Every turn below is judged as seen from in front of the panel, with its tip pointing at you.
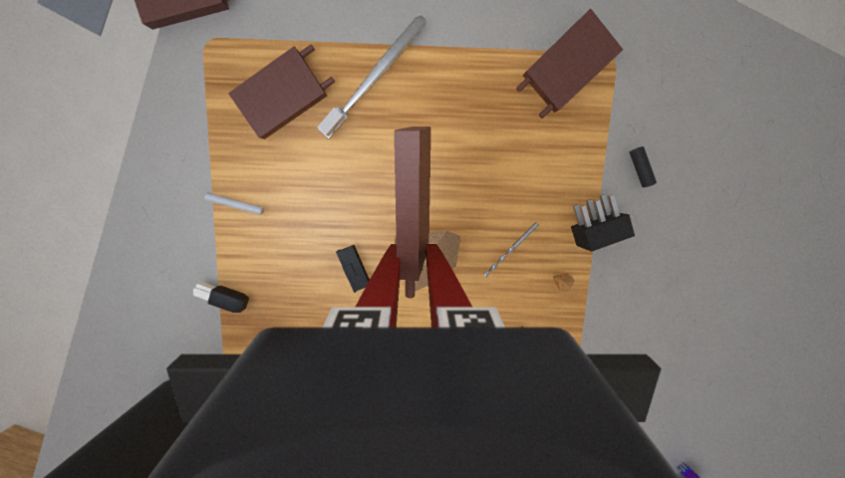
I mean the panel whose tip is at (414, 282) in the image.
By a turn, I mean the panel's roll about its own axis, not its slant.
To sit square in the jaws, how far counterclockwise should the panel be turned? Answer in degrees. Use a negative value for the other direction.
-9.1
